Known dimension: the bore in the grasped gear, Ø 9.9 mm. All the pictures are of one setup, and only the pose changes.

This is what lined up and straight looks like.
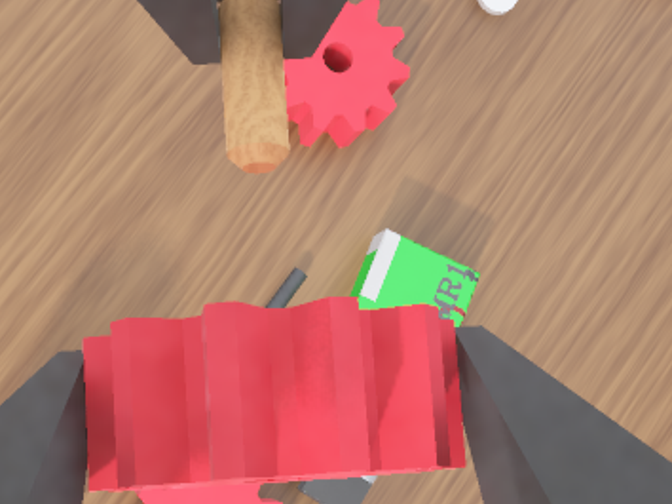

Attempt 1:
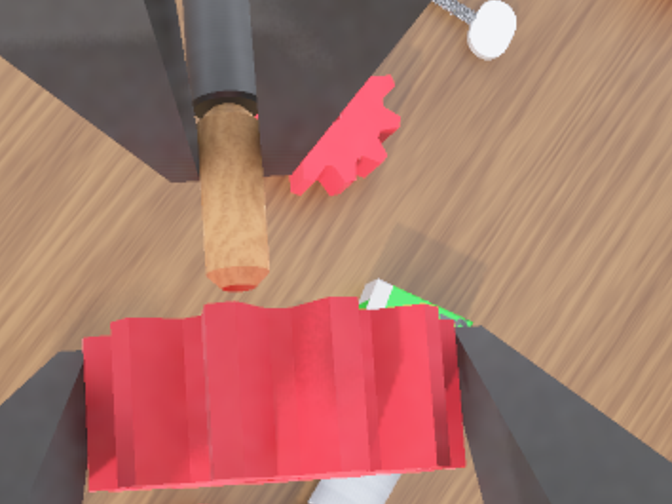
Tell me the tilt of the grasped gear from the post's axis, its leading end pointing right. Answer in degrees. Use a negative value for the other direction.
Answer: 0.4
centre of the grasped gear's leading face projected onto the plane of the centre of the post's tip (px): (266, 286)
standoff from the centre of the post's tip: 7 mm

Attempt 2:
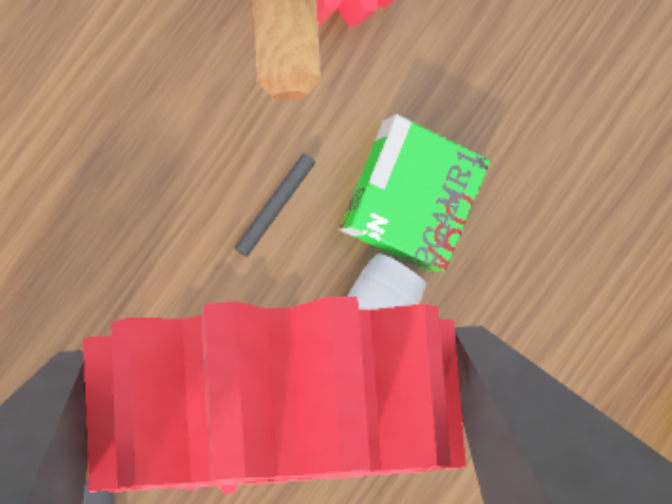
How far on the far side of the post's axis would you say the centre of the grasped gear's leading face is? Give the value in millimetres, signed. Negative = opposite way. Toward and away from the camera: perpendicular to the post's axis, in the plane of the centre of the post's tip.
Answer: -3
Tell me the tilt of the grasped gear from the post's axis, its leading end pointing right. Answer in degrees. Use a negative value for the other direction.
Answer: -0.4
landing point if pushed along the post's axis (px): (255, 91)
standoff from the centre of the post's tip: 32 mm

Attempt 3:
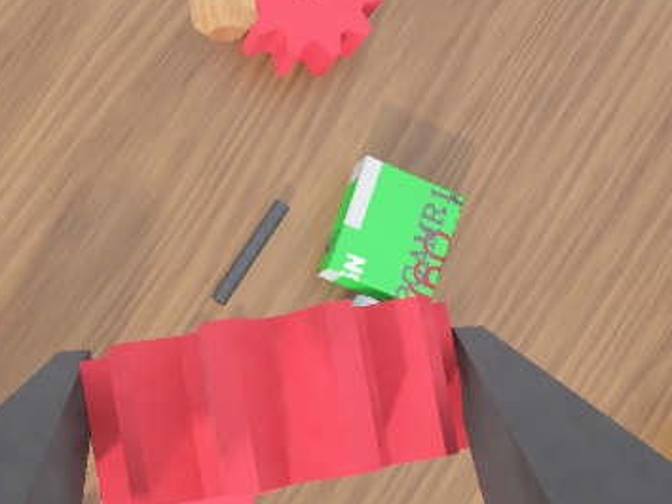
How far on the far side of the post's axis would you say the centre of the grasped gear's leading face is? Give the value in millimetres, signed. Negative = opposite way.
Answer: 5
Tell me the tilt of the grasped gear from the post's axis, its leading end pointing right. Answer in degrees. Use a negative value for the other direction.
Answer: -3.6
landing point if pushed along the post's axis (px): (232, 50)
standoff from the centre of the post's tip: 39 mm

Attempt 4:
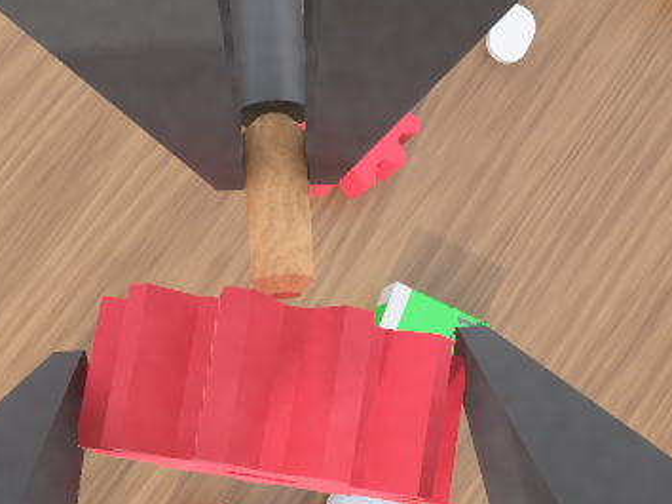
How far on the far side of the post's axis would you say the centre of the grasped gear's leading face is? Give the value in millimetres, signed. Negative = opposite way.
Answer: -1
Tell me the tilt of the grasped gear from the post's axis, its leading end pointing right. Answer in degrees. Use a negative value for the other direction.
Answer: 12.6
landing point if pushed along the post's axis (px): (281, 293)
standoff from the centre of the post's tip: 5 mm

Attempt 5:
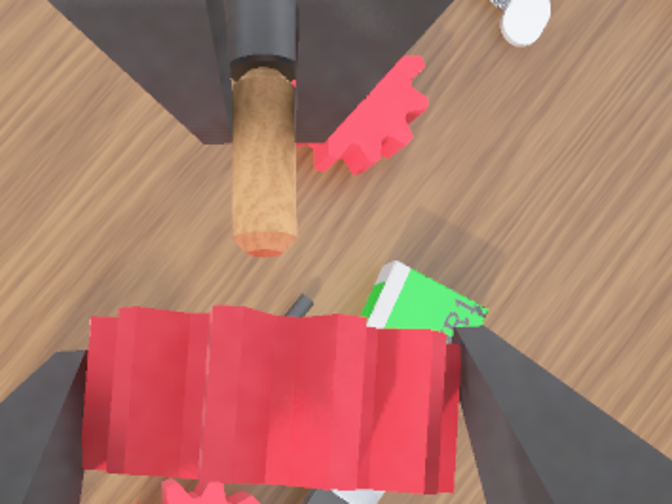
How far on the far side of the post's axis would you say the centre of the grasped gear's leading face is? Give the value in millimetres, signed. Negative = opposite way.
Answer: 0
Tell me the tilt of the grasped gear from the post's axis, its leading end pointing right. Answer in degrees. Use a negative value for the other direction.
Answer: 4.5
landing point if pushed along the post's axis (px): (276, 253)
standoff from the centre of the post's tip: 11 mm

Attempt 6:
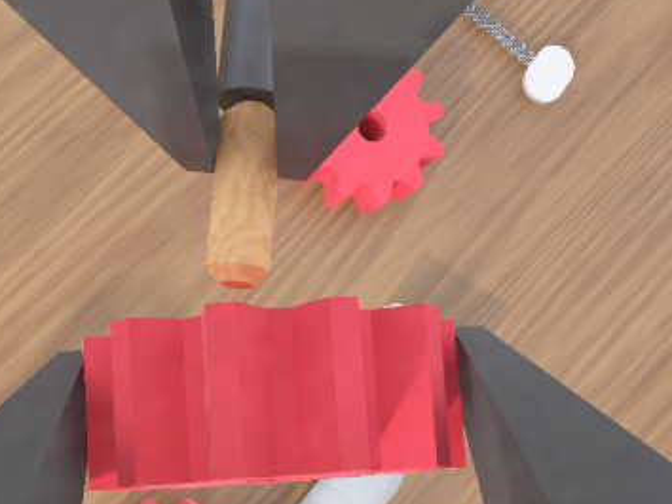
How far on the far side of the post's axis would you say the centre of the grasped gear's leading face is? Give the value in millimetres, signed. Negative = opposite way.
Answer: 0
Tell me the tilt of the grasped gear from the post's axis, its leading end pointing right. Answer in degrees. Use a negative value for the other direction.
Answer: -8.6
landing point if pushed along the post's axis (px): (273, 288)
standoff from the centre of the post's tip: 6 mm

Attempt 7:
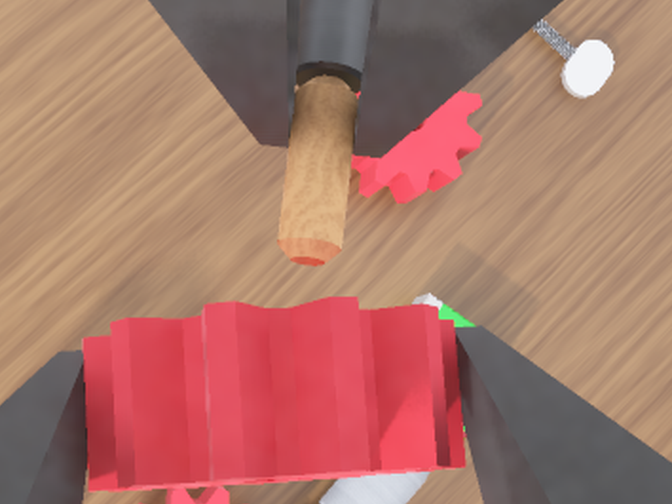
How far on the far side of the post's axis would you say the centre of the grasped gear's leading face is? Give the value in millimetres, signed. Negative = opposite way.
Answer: 2
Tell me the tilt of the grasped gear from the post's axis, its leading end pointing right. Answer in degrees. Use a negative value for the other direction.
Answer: -10.3
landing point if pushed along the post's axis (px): (278, 261)
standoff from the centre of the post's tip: 10 mm
